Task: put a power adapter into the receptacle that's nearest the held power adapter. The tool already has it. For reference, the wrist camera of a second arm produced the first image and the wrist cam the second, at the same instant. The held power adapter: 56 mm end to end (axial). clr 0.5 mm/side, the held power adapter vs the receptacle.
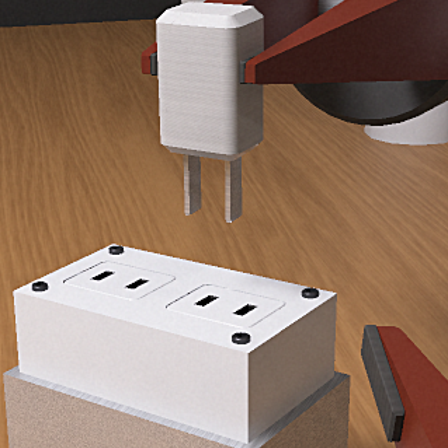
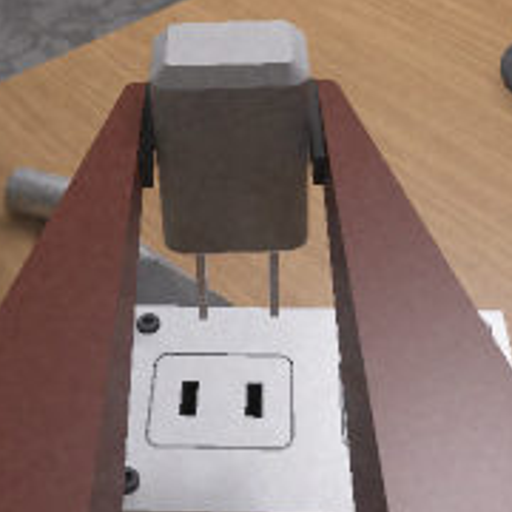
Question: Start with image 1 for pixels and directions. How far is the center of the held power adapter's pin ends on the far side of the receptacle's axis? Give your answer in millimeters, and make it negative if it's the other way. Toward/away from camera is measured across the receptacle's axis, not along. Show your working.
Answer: Image 1: tip at (213, 215), receptacle at (225, 305)
Image 2: tip at (239, 307), receptacle at (221, 399)
Let g be the gap along the axis, d the offset away from image 1's camera, and s the offset to the right in image 1
s ≈ -3.2 mm
In image 1 it looks 24.4 mm out along the axis: 0.92 g + 0.38 d = 24.4
In image 2 it looks 15.6 mm out along the axis: 0.62 g - 0.69 d - 0.37 s = 15.6
Solving: g = 25.6 mm, d = 2.1 mm
Final answer: +2.1
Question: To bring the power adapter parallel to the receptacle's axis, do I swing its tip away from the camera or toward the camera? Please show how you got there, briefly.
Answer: Tip at (213, 215)
50 mm back along its center line: (209, 31)
If it were straight, that would be at (212, 30)
The difference has a component of 1.5 px toward the camera
At about 0.66 px/mm, that's 1.5 / 0.66 = 2.3 mm
Its rear end leans asin(2.3 / 50) = 3° that way, so its tip points away from the camera
Final answer: toward
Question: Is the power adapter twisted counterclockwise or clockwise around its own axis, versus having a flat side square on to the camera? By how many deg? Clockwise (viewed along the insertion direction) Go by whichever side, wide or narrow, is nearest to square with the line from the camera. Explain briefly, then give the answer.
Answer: Across its tip, its midline runs from (191, 211) to (236, 219)
Square to the camera, that would run from (187, 216) to (239, 215)
So it's rolled about 30° clockwise
Final answer: clockwise, 30°
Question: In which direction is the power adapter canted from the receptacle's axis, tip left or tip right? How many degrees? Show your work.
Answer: Tip at (213, 215)
50 mm back along its center line: (209, 31)
If it were straight, that would be at (212, 30)
The difference has a component of 2.1 px left
At about 3.94 px/mm, that's 2.1 / 3.94 = 0.5 mm
Its rear end leans asin(0.5 / 50) = 1° that way, so its tip points right
Final answer: right, 1°
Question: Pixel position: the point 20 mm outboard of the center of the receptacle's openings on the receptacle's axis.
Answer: (225, 237)
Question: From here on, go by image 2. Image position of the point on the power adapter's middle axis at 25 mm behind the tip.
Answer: (235, 199)
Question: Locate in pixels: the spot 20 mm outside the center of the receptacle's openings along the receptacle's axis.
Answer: (219, 328)
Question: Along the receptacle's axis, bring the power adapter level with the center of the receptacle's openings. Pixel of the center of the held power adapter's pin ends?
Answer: (241, 399)
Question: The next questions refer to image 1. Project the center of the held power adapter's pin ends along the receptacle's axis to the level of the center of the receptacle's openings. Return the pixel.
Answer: (214, 302)
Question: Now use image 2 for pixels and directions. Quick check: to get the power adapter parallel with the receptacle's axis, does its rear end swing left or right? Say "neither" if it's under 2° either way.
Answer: neither
